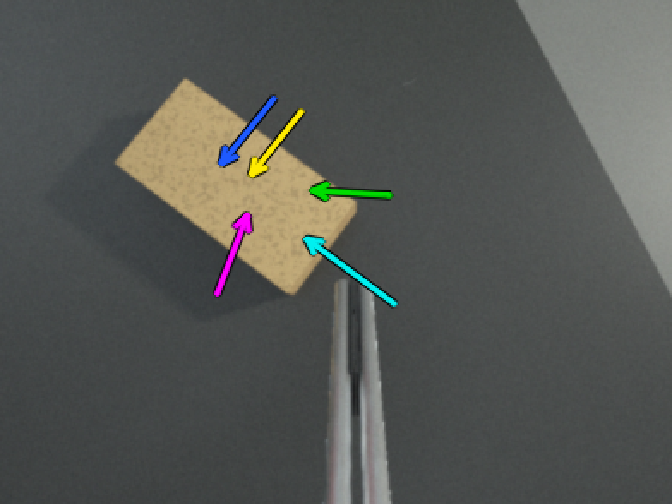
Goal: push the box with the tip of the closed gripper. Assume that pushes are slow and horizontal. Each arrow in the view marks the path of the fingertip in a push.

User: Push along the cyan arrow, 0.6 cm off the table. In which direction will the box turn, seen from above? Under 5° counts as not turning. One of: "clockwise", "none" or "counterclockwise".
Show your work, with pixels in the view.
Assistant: The push goes from [394, 303] to [306, 239].
In the view, it goes mostly left.
The center of mass is at [240, 188]. Projected to the push's height, it's at [244, 192].
The push's line passes through the center of mass.
Pushing left, through the center of mass, slides it with almost no turn.
Answer: none
